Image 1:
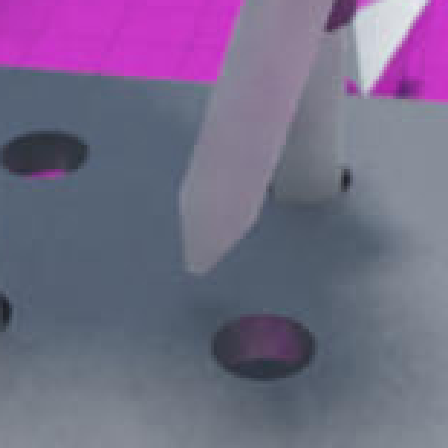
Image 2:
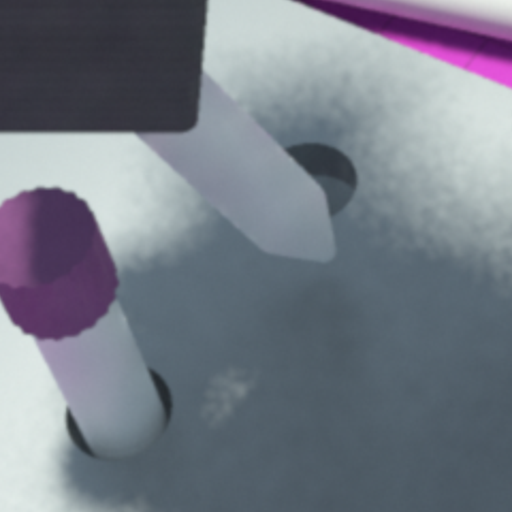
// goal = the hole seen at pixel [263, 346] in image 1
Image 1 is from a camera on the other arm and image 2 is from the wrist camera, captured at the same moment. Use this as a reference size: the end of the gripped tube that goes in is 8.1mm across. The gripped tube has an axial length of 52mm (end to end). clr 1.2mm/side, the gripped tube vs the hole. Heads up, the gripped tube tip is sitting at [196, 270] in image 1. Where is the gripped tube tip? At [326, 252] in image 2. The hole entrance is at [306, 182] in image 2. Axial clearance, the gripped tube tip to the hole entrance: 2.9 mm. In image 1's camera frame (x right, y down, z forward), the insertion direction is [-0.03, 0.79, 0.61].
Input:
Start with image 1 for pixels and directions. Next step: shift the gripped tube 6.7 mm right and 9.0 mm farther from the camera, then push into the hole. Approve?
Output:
No. That move goes the wrong way. Swing the gripped tube's tail end 19° left and 11° closer to the camera, pivoting on its leading end. Shift the gripped tube 6.7 mm right and 9.0 mm closer to the camera. Then push it straight in.
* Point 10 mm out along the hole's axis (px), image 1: [263, 264]
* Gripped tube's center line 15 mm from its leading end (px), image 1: [241, 139]
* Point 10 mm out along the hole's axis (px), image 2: [291, 121]
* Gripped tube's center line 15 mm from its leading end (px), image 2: [245, 175]
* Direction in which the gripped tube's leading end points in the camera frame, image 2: [0.59, 0.54, 0.60]
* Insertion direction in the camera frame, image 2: [0.25, 0.65, 0.72]
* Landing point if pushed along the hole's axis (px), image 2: [330, 269]
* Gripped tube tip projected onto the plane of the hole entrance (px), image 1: [196, 293]
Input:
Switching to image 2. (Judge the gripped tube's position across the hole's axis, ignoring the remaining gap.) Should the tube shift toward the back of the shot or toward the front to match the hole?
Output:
Toward the back
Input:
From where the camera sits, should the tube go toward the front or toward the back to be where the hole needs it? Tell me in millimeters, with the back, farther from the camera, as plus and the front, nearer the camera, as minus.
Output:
+11.2 mm
